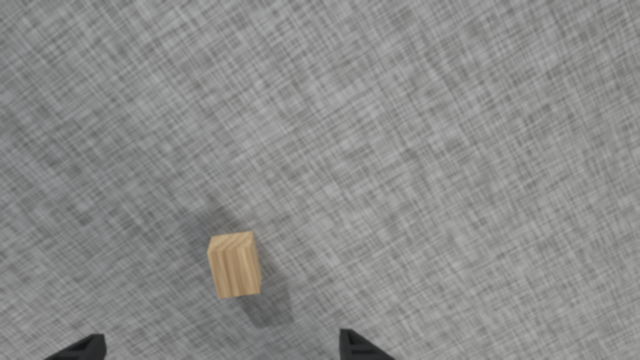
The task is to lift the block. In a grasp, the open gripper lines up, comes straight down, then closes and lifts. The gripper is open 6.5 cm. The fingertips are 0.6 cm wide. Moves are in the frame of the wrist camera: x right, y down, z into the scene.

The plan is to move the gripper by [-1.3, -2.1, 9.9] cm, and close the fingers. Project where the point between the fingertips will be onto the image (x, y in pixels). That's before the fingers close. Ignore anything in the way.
[235, 231]

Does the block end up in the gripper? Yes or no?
No

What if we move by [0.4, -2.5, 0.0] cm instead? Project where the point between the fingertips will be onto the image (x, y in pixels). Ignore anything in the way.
[239, 250]

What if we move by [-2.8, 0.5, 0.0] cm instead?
[123, 359]

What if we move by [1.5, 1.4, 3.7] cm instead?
[286, 347]

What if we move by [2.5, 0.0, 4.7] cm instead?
[313, 300]
